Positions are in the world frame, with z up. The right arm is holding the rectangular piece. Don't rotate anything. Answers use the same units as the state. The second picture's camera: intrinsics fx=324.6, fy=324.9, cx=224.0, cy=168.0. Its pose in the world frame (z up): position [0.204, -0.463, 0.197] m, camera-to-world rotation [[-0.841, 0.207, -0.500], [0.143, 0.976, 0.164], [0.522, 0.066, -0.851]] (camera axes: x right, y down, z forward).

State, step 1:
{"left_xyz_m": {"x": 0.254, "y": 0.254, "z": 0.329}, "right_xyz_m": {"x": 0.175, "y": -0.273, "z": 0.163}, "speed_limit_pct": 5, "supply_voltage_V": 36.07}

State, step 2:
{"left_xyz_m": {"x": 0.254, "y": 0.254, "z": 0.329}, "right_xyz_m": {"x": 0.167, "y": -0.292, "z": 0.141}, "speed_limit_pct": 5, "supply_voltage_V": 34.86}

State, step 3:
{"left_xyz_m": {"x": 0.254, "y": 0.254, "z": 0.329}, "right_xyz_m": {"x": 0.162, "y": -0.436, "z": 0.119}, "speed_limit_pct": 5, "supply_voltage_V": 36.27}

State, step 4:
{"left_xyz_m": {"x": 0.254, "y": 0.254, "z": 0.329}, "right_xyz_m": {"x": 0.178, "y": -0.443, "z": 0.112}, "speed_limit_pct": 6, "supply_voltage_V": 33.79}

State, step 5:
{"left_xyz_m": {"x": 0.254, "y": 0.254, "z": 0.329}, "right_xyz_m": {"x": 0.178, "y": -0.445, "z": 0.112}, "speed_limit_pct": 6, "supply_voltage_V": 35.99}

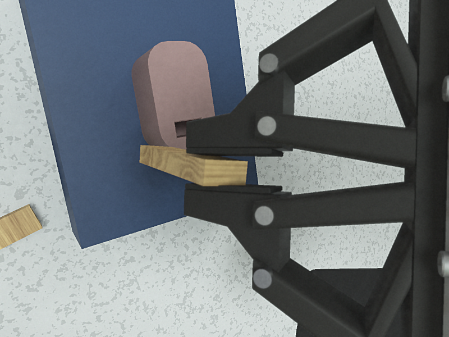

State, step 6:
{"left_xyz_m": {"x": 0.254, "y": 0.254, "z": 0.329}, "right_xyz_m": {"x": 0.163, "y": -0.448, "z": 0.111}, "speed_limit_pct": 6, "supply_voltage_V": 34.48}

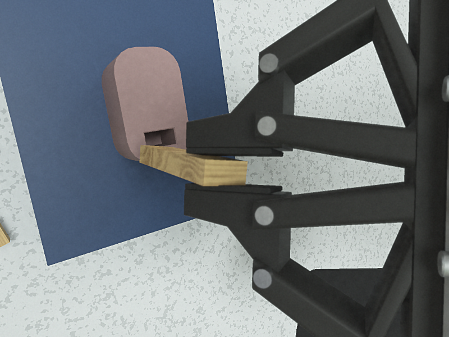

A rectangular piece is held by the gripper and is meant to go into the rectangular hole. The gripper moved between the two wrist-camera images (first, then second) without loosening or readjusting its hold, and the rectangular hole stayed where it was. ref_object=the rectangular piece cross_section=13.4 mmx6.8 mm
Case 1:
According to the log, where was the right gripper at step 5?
{"x": 0.178, "y": -0.445, "z": 0.112}
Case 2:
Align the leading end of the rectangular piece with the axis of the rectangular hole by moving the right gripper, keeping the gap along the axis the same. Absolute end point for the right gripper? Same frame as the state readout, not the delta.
{"x": 0.156, "y": -0.454, "z": 0.111}
